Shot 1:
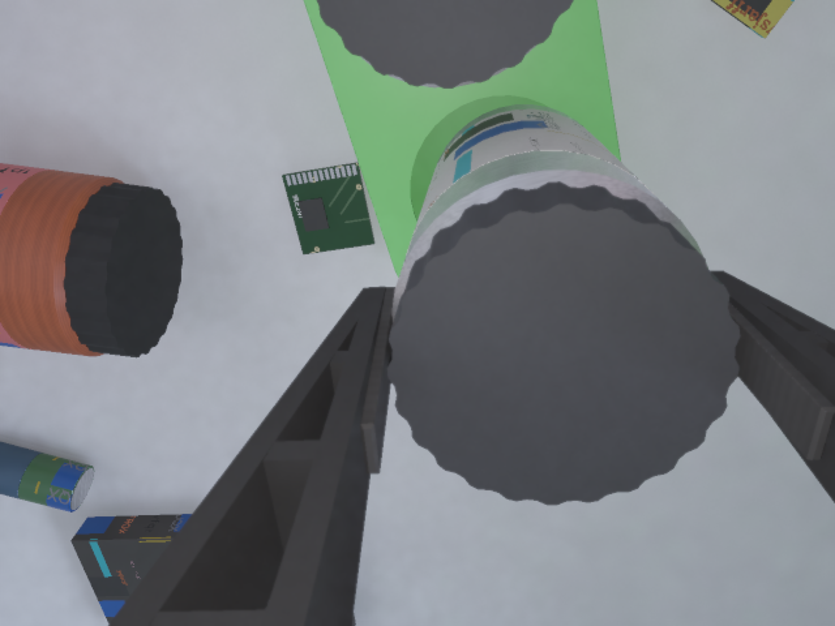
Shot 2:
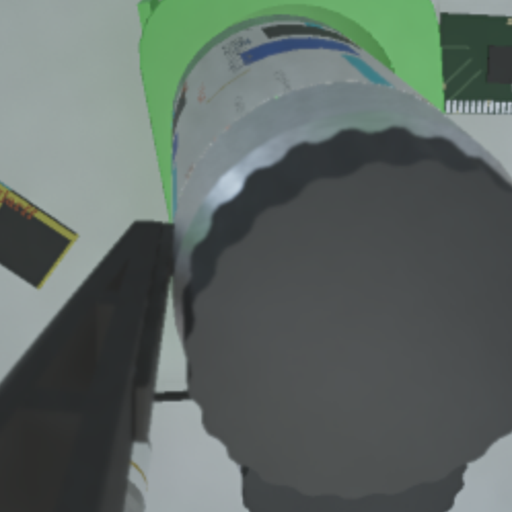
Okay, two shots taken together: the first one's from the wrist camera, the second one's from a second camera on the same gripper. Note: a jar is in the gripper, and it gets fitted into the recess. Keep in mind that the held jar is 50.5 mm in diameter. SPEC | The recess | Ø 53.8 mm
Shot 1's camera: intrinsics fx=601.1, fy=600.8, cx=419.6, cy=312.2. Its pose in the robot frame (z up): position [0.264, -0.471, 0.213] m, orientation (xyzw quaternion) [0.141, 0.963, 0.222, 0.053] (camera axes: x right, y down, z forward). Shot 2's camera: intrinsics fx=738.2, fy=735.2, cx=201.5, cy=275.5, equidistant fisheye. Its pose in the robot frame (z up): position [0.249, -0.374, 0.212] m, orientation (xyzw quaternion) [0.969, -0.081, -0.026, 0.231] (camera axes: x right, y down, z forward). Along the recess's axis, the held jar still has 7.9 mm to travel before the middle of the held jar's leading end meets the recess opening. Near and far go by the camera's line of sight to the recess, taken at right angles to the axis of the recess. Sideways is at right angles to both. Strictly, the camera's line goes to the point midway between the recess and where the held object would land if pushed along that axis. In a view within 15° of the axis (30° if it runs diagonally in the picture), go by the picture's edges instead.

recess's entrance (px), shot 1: (499, 189)
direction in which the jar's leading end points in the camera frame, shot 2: [-0.04, -0.47, 0.88]
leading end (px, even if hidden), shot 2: (278, 117)
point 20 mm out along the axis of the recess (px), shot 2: (305, 132)

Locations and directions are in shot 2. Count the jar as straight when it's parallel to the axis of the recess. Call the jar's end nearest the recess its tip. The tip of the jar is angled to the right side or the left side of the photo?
It is angled to the left side.
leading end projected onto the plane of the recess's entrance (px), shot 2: (275, 109)
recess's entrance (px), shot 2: (295, 111)
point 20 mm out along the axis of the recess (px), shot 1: (505, 209)

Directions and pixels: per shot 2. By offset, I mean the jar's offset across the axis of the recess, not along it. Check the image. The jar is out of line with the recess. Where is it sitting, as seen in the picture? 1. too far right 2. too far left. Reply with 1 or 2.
2

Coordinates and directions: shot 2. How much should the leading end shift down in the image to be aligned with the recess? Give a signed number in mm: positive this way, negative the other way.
0.2

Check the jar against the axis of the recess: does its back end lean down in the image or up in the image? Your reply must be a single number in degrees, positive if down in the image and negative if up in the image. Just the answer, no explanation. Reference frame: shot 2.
1

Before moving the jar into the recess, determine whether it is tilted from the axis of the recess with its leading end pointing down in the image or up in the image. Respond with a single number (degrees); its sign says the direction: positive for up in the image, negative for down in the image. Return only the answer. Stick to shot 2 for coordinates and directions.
1
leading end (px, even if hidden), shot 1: (518, 195)
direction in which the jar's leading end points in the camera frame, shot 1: [0.09, -0.43, 0.90]
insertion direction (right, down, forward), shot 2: [0.01, -0.45, 0.89]
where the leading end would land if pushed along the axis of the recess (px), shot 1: (516, 188)
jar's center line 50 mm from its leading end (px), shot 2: (316, 196)
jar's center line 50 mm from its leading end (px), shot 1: (531, 254)

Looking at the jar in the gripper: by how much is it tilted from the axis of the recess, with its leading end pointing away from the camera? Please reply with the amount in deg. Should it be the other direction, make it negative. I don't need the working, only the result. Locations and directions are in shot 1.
2

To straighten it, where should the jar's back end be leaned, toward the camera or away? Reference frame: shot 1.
It should be leaned away from the camera.
